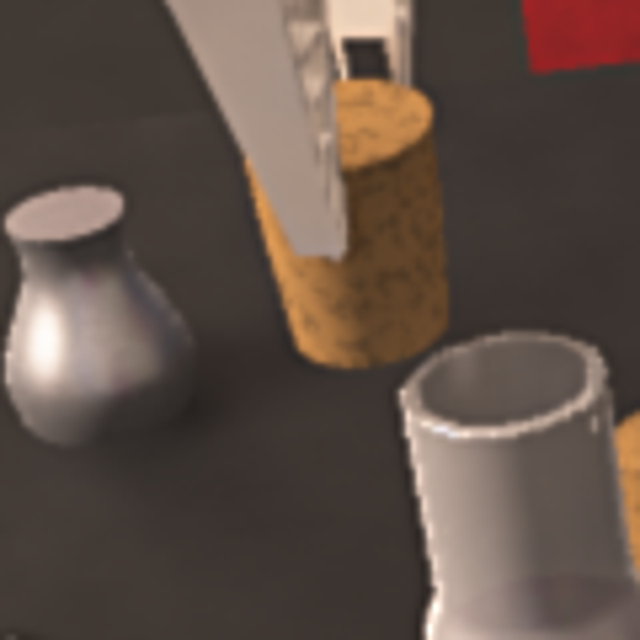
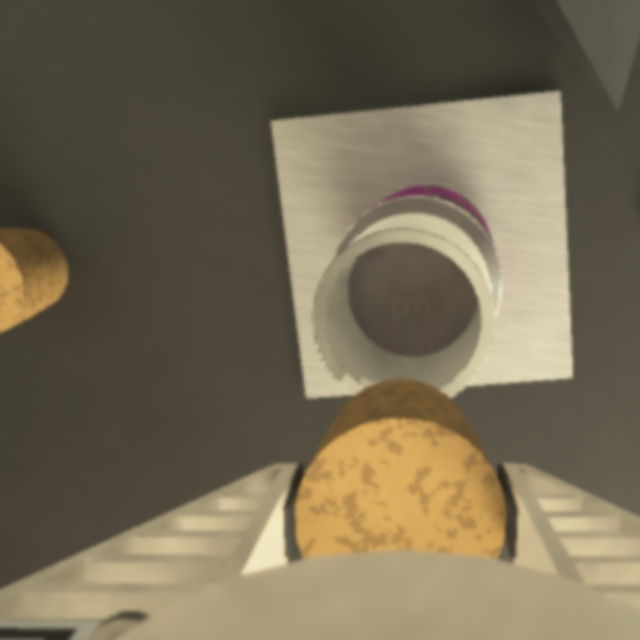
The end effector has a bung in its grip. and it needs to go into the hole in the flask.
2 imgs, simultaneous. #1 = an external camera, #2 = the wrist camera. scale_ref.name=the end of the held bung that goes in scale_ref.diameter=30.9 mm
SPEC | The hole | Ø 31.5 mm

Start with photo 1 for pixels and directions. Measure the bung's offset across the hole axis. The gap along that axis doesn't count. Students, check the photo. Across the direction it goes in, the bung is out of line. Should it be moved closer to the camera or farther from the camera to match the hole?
Closer
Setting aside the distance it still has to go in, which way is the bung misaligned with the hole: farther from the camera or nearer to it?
Farther
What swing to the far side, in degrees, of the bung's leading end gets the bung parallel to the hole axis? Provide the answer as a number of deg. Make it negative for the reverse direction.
-3.8
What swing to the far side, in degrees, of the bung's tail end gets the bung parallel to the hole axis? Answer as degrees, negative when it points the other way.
3.8
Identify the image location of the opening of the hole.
[504, 381]
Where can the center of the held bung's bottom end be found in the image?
[372, 324]
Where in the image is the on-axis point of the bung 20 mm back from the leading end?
[354, 227]
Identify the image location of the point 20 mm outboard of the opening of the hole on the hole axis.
[488, 282]
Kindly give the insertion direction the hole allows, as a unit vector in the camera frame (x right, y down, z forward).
[0.10, 0.85, 0.52]
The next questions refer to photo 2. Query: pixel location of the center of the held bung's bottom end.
[400, 447]
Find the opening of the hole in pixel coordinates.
[402, 321]
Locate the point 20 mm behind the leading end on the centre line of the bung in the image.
[400, 479]
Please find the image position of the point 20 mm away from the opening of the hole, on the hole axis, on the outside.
[396, 341]
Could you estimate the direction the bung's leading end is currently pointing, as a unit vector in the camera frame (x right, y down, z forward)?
[0.00, -0.27, 0.96]
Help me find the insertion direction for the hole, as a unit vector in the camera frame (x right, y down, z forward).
[0.06, -0.29, 0.95]
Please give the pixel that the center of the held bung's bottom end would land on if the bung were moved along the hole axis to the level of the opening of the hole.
[404, 431]
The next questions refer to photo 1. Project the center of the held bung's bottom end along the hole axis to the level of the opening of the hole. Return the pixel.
[382, 381]
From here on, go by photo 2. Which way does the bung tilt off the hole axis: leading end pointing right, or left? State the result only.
Left
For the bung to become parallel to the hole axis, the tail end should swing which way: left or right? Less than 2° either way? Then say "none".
Left
